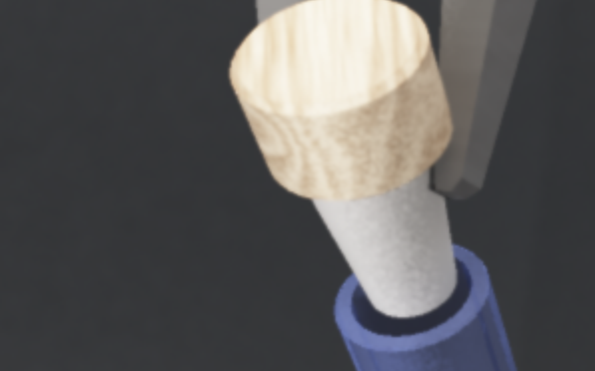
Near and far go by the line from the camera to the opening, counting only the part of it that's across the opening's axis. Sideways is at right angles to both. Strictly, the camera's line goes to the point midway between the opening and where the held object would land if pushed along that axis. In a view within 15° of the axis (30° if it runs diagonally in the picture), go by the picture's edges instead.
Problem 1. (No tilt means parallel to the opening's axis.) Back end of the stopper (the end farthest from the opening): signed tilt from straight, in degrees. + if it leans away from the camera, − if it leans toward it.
-2°
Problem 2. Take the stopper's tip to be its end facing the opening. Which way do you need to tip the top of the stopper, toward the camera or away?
away
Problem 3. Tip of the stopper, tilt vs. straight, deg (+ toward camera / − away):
-2°
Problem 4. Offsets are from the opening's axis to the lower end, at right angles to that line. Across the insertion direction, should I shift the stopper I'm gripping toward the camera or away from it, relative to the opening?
I should shift it toward the camera.
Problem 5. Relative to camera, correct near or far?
Near
